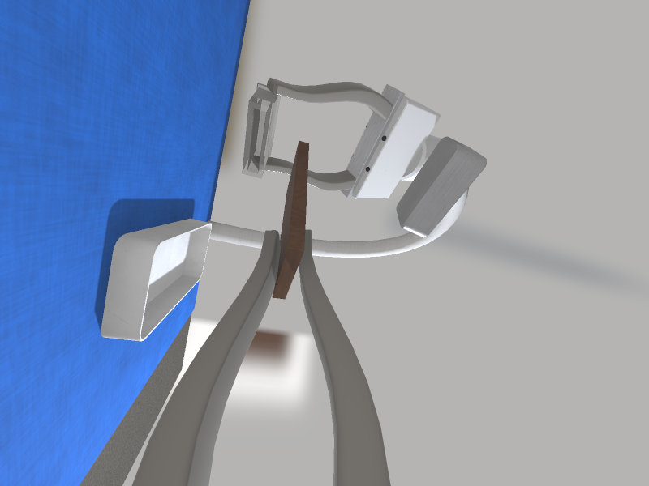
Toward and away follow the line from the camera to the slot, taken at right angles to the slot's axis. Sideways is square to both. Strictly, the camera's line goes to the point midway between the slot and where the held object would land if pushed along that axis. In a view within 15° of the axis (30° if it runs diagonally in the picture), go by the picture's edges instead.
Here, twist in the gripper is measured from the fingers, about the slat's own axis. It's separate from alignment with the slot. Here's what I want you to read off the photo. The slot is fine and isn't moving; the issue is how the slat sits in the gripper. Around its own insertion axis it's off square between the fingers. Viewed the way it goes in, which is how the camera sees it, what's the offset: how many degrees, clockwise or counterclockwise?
16 degrees clockwise
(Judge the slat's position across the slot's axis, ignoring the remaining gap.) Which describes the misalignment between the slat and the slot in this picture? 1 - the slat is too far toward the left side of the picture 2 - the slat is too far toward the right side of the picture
2
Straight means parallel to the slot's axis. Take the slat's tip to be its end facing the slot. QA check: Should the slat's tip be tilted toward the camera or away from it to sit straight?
The tip should be tilted 5° away from the camera.
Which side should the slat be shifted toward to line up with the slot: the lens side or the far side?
the lens side
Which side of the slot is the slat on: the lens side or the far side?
the far side
